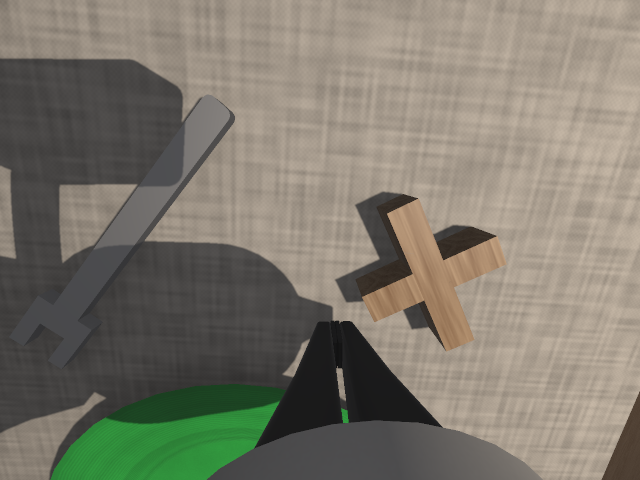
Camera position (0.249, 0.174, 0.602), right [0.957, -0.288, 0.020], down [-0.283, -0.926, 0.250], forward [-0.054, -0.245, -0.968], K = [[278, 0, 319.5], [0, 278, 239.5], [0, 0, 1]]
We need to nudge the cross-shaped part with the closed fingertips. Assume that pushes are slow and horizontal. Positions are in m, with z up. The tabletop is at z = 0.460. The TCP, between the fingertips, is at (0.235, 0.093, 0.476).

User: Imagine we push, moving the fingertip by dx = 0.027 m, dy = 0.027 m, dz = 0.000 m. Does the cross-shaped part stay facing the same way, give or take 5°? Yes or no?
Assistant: No

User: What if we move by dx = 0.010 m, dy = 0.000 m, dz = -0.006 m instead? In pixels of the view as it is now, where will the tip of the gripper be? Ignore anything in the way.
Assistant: (352, 320)

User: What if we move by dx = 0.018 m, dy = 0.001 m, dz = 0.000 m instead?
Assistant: (368, 320)

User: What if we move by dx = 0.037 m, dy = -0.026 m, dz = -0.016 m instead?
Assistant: (405, 337)

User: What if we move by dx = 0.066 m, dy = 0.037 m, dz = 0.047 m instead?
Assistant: (521, 261)

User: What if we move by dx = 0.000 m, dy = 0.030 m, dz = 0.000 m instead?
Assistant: (317, 281)

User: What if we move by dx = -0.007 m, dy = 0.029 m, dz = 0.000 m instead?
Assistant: (304, 286)

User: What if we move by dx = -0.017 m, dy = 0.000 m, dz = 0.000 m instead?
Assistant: (303, 341)
